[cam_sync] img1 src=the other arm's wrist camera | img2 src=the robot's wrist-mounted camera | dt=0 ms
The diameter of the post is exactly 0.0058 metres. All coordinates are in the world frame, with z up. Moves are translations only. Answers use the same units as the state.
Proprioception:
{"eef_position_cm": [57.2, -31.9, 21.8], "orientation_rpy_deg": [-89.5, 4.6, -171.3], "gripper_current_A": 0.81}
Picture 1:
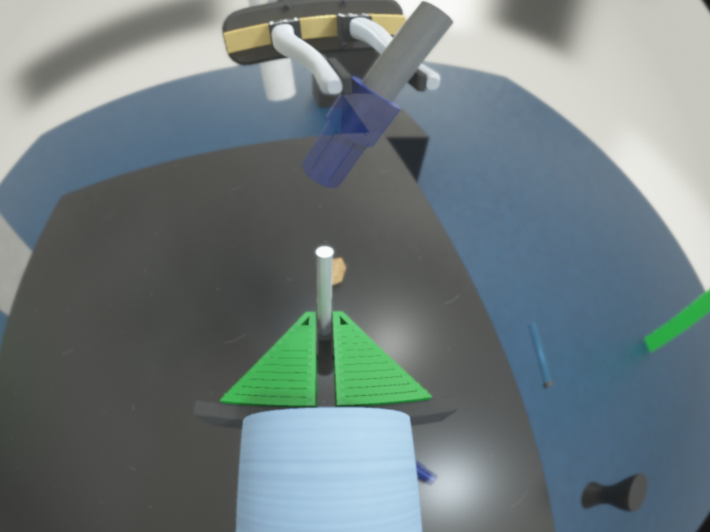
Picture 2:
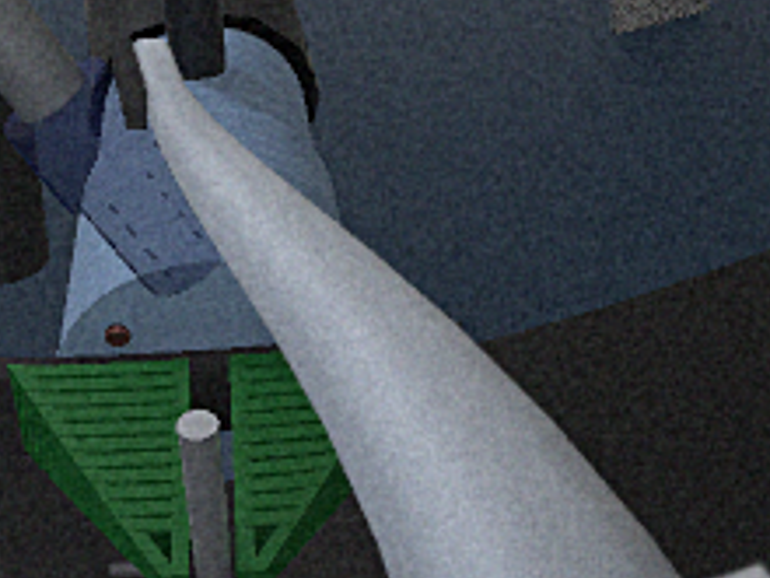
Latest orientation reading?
[-89.5, 4.6, -171.3]
